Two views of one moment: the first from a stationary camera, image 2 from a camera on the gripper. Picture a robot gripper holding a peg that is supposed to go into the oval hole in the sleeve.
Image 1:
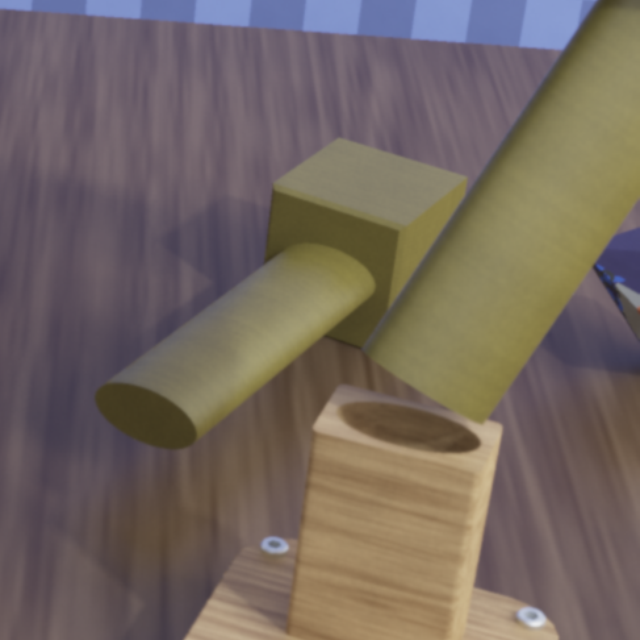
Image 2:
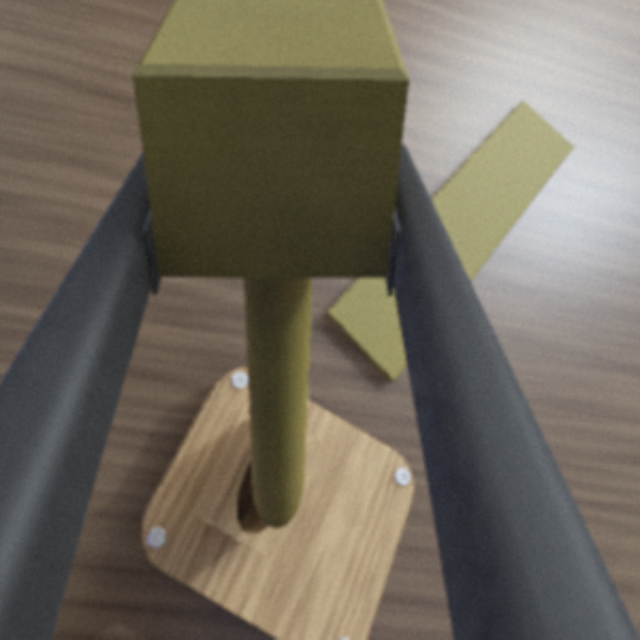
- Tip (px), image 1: [422, 387]
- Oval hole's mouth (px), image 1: [408, 427]
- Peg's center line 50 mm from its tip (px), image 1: [613, 106]
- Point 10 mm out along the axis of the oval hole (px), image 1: [417, 370]
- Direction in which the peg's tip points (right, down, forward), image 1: [-0.53, 0.83, 0.18]
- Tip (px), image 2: [278, 474]
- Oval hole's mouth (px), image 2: [269, 480]
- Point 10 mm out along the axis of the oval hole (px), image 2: [278, 480]
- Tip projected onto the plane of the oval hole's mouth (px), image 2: [271, 474]
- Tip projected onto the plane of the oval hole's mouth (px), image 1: [416, 429]
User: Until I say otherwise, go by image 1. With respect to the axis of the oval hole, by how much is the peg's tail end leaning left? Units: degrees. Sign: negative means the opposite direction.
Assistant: -25
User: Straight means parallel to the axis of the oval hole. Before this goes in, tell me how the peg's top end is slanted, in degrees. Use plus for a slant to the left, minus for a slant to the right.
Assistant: -25°
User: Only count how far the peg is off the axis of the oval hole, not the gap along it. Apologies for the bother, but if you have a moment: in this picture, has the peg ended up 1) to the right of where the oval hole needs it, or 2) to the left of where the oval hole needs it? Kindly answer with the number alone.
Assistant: 1
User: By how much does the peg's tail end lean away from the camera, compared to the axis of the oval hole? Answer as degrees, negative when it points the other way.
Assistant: 22
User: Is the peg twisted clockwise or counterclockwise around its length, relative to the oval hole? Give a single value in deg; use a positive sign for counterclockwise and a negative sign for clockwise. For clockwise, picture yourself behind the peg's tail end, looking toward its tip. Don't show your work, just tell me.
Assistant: 23
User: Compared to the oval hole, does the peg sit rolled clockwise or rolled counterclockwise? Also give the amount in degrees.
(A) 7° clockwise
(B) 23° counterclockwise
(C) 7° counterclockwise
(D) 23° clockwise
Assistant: B
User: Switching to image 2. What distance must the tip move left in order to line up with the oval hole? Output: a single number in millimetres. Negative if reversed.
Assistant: 0.5
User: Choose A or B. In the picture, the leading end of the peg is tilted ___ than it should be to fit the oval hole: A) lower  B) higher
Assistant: A
